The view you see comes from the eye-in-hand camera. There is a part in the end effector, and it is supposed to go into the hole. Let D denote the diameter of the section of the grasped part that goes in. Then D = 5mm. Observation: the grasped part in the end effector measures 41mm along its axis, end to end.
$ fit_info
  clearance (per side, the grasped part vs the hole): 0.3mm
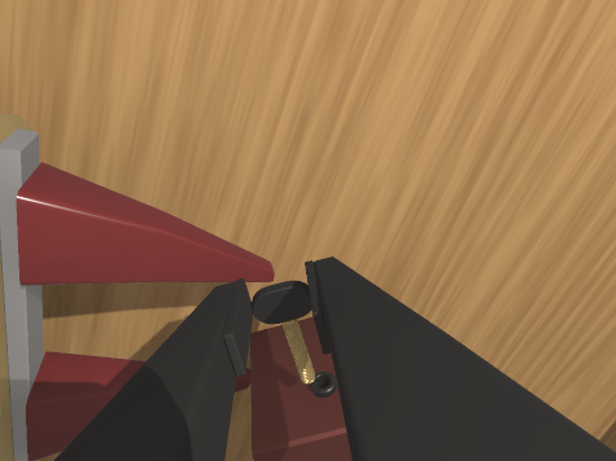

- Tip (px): (308, 377)
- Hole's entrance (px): (322, 381)
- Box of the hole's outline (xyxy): [314, 374, 330, 388]
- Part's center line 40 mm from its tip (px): (278, 289)
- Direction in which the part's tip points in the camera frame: [0.23, 0.83, 0.51]
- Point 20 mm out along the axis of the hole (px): (309, 340)
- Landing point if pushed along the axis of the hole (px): (313, 392)

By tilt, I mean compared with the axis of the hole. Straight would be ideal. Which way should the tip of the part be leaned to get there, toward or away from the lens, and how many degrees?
Toward the lens, 3°

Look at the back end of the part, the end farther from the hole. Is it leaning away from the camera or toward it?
Toward it

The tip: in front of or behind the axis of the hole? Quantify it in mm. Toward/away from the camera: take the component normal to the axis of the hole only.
In front, 3.2 mm

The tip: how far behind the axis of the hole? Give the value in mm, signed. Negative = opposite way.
-3.2
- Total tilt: 3°
